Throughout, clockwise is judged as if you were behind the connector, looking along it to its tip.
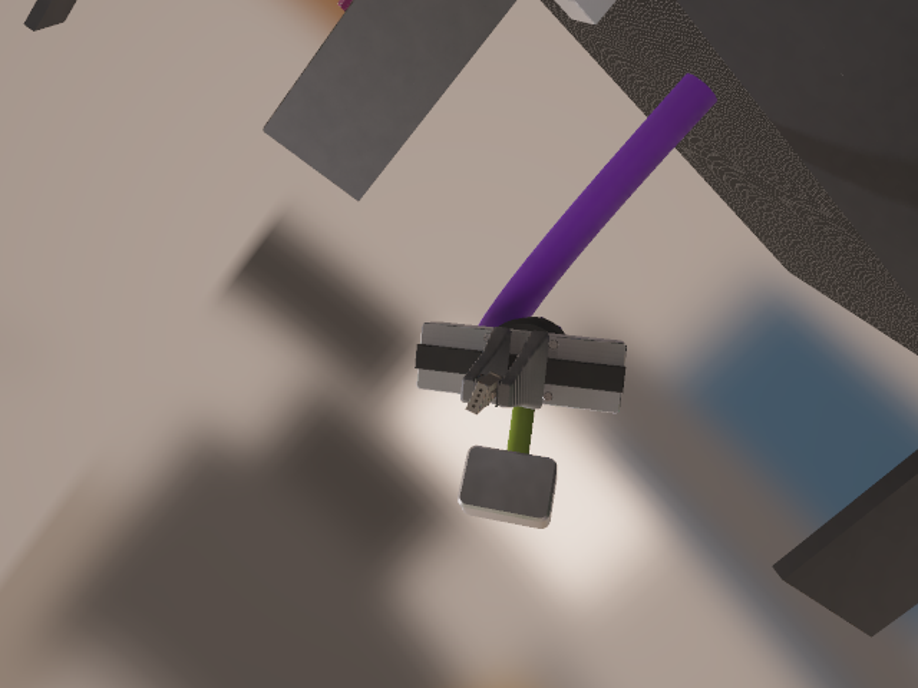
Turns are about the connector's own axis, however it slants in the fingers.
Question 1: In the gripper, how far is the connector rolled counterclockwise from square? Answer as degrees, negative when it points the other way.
19
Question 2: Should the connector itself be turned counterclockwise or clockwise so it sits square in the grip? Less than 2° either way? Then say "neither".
clockwise
